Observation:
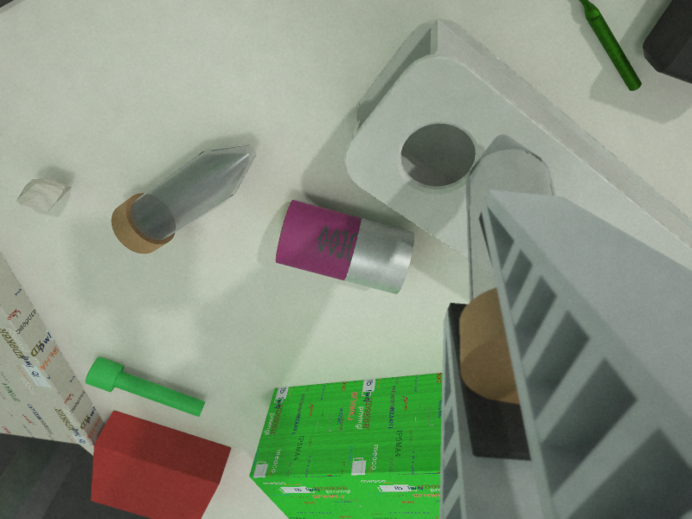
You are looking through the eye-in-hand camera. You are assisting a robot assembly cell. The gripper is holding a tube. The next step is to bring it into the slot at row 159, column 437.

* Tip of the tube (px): [502, 142]
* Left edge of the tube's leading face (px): [492, 143]
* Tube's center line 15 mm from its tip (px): [506, 177]
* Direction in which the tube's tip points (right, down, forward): [0.14, -0.72, 0.67]
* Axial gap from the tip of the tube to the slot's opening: 8 mm
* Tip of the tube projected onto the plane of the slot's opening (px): [499, 129]
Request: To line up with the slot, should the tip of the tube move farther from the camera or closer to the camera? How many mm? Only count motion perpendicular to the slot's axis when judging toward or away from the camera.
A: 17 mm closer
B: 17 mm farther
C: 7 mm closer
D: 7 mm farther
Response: D
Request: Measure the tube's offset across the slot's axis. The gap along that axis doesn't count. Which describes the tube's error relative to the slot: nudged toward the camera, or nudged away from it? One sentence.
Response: It's nudged toward the camera.
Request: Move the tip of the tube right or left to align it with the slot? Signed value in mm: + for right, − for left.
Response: -17
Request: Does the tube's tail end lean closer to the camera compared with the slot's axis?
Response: No
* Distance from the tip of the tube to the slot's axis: 19 mm
